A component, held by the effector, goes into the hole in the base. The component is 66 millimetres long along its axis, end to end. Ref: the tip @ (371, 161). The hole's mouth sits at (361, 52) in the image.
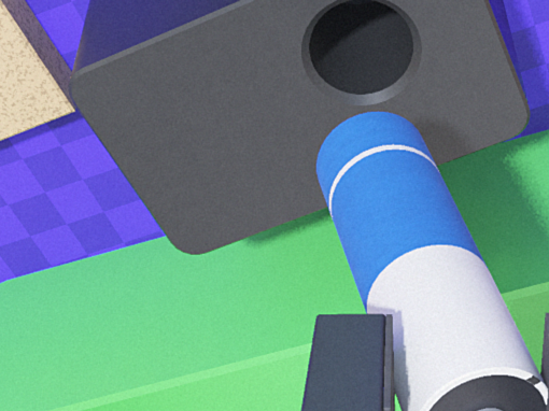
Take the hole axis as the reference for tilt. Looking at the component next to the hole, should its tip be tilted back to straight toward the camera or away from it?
Its tip should be tilted back toward the camera.
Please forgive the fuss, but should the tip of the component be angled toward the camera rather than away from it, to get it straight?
Yes
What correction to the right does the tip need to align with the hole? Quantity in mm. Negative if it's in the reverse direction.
-0.3
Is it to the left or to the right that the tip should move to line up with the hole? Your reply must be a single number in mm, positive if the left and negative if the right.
0.3
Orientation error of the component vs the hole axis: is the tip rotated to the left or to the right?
left
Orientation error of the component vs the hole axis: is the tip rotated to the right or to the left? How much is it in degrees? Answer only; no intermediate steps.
left, 10 degrees
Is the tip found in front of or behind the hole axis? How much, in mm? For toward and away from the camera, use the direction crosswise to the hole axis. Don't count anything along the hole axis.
behind, 0.2 mm
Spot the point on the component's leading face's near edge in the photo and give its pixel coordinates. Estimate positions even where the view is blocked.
(367, 111)
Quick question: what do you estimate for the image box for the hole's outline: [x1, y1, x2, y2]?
[309, 3, 413, 98]
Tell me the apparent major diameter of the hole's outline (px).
105 px
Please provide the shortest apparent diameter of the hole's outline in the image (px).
95 px
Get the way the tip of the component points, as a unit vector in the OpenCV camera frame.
[-0.23, -0.66, 0.72]
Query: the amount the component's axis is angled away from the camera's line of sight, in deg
33 degrees
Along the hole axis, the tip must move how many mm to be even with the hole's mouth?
34.8 mm
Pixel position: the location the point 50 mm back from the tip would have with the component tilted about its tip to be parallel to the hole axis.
(386, 372)
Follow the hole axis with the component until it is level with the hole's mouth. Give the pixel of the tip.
(363, 53)
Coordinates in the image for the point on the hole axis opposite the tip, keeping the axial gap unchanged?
(369, 160)
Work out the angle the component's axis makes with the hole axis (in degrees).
11 degrees
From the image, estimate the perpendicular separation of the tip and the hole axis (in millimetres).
0.3 mm
